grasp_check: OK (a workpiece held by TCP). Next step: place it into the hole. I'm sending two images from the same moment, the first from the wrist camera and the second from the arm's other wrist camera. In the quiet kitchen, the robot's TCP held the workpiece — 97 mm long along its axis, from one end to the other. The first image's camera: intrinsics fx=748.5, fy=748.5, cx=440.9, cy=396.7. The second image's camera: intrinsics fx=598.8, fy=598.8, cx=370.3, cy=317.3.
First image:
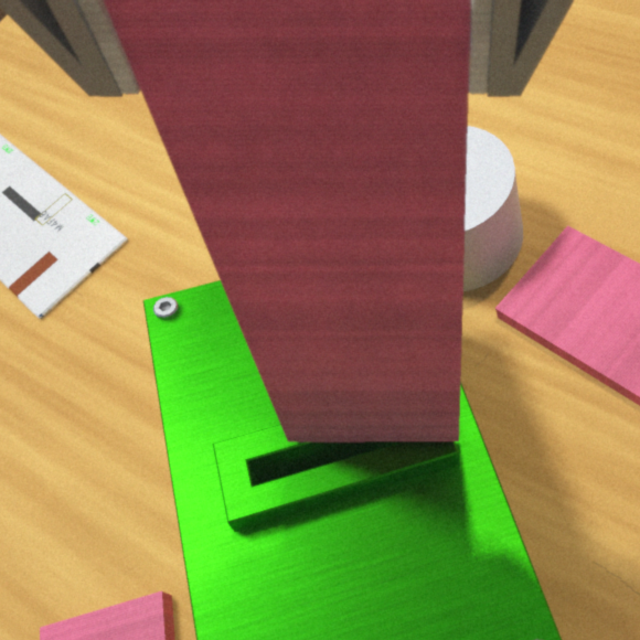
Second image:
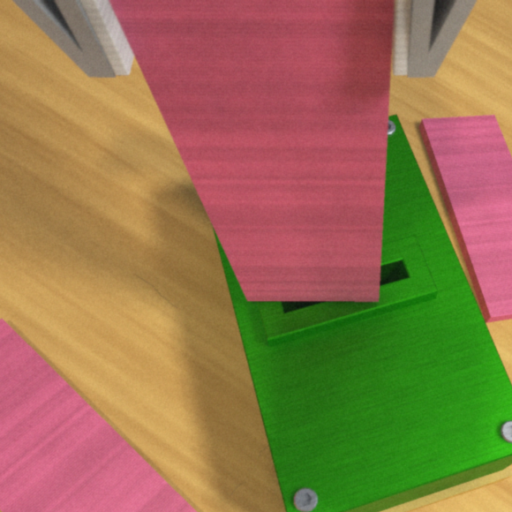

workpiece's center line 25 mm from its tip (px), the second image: (304, 248)
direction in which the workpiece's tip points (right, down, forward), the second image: [-0.01, 0.37, 0.93]
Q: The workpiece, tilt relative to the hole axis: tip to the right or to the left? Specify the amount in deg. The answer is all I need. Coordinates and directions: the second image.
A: 1° right
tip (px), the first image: (374, 430)
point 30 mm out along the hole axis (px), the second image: (341, 228)
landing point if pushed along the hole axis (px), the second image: (314, 294)
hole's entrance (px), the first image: (334, 447)
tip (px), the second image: (313, 292)
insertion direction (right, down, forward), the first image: [0.02, 0.49, 0.87]
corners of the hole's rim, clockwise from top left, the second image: (278, 293), (402, 258), (409, 276), (284, 312)
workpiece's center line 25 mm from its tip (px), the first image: (362, 366)
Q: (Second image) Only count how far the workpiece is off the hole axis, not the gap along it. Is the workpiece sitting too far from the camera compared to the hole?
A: No
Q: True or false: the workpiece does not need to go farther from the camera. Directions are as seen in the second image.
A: False
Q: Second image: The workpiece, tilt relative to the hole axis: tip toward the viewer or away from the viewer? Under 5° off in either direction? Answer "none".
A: none
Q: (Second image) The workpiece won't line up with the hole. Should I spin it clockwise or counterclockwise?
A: Spin it 18° counterclockwise.
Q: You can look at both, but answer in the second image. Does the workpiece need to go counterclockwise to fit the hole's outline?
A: Yes
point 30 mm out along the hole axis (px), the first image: (309, 373)
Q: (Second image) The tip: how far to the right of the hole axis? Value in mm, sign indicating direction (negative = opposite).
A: -8.6
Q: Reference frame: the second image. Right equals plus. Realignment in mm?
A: 8.6 mm
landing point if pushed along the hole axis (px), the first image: (374, 434)
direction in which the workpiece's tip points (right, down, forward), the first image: [0.01, 0.50, 0.87]
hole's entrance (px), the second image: (344, 285)
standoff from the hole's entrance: 1.7 mm
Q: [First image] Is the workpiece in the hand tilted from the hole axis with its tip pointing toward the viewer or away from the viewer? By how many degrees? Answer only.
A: 1° toward
